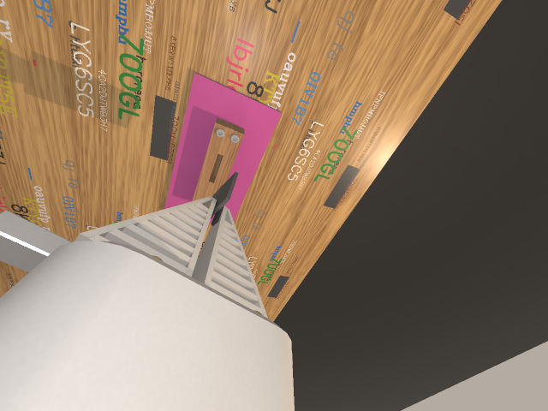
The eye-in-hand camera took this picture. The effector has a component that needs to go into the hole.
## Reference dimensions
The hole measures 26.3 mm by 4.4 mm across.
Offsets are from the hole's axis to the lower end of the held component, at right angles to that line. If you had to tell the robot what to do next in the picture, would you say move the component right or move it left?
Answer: I'd say move it left.
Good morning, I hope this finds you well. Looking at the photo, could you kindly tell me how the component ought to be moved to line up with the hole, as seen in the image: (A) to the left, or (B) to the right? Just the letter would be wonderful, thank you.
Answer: A
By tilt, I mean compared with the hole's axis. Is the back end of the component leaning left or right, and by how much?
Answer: Left, 7°
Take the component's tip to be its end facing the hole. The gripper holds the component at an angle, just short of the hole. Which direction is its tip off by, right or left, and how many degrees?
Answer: Right, 7 degrees
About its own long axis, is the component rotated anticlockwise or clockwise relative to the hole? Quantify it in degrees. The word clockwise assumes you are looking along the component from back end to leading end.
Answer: clockwise, 20°
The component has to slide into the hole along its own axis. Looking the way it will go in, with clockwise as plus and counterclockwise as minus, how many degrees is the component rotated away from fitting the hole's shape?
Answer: +20°
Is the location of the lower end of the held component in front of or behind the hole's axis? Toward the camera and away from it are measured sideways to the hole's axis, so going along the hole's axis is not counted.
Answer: in front
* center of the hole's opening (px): (215, 169)
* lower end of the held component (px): (225, 184)
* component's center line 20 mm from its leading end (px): (219, 200)
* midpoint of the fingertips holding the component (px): (217, 205)
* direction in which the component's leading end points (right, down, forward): [0.01, -0.56, 0.83]
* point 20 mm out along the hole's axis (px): (212, 181)
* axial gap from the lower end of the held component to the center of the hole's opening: 36 mm
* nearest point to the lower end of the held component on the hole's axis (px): (209, 192)
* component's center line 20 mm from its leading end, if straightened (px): (223, 200)
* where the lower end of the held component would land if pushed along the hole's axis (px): (229, 161)
